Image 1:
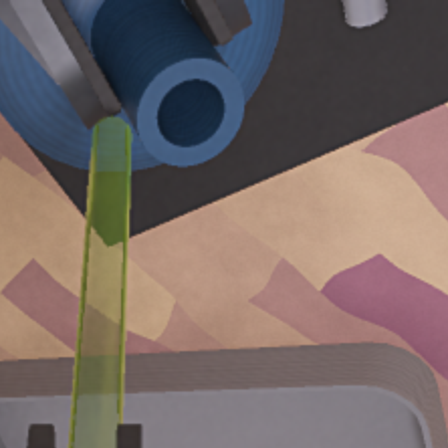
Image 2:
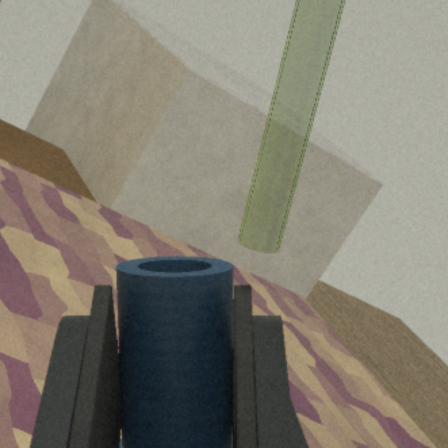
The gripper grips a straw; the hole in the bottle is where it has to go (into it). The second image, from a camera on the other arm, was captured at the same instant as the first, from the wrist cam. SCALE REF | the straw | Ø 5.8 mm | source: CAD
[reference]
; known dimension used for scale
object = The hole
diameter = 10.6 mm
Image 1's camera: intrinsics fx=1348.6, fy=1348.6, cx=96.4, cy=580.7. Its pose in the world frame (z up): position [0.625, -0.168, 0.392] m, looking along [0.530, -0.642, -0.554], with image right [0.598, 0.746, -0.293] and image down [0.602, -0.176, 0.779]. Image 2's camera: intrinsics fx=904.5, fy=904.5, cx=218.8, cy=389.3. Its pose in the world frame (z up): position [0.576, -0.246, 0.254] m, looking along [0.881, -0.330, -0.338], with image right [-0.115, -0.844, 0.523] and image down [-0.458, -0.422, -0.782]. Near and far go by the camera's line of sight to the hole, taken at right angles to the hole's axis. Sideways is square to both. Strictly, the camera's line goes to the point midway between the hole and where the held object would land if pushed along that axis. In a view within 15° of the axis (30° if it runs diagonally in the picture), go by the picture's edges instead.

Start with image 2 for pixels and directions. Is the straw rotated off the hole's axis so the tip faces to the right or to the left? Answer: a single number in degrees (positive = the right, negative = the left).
-13

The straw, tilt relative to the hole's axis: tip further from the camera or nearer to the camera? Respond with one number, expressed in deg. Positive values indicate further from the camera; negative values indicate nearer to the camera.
8

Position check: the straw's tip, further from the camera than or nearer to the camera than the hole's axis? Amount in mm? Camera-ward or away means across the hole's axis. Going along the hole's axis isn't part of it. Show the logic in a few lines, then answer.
Image 2: tip at (258, 245), hole at (174, 265)
Image 1: tip at (112, 135), hole at (190, 113)
Let g be the gap along the axis, d the offset away from image 2's camera, and s the offset to the right in image 2
s ≈ 11.5 mm
In image 2 it looks 2.6 mm out along the axis: 0.98 g + 0.17 d - 0.01 s = 2.6
In image 1 it looks -4.1 mm out along the axis: 0.49 g + 0.87 d - 0.06 s = -4.1
Solving: g = 3.8 mm, d = -6.1 mm
=> Nearer, 6.1 mm

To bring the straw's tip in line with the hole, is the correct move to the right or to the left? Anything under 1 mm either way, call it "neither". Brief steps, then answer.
Tip at (258, 245), hole at (174, 265)
Gap along the axis ≈ 3.8 mm
Pushed straight in, it lands at (257, 273)
Its miss has a component of 83.0 px to the right
Scale that way ≈ 7.19 px/mm
Offset = 83.0 / 7.19 = 11.5 mm
=> Left
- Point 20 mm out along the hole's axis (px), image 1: (230, 175)
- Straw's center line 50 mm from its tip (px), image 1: (101, 322)
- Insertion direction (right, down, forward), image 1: [-0.23, -0.67, 0.70]
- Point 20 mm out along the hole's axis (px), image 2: (172, 119)
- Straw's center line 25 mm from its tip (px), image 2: (307, 53)
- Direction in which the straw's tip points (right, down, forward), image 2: [-0.22, 0.88, 0.42]
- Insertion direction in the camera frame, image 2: [0.00, 0.95, 0.31]
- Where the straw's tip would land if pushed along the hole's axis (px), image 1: (106, 124)

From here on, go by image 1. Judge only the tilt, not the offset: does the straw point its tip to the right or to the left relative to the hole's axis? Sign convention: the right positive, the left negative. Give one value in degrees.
13

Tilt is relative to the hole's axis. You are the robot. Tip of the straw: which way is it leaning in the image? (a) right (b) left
a
